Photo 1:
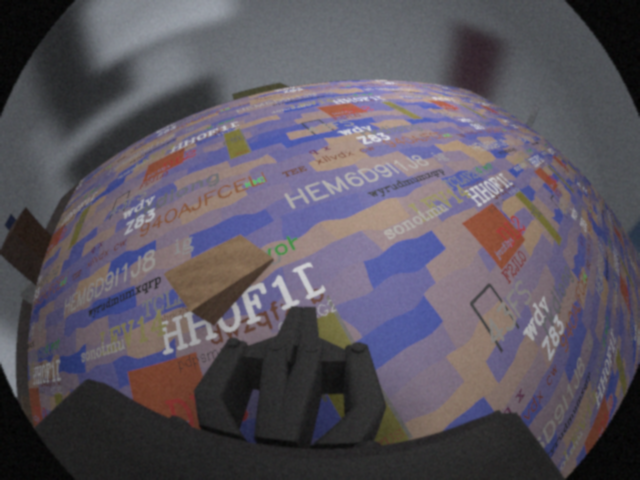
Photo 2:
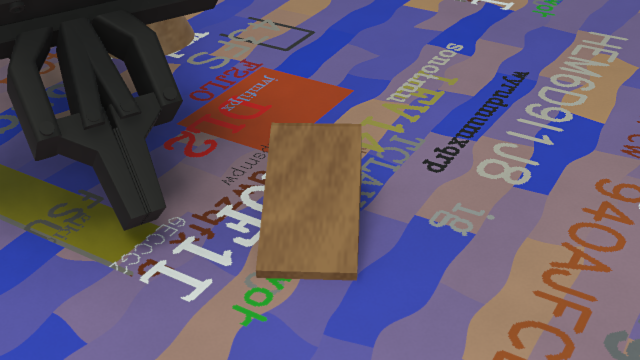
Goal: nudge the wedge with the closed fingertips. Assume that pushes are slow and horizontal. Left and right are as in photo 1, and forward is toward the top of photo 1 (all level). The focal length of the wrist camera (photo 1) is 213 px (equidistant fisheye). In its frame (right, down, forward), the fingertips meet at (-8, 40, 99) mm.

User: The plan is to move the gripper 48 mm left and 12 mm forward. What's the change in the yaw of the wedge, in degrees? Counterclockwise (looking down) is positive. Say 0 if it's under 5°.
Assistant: -11

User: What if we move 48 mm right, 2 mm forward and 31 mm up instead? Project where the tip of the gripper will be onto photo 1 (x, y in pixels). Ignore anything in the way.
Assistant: (422, 290)

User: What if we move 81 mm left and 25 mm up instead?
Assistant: (143, 291)

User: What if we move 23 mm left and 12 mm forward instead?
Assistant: (260, 298)

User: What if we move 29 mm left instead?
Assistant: (246, 319)

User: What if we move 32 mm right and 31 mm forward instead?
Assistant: (362, 265)
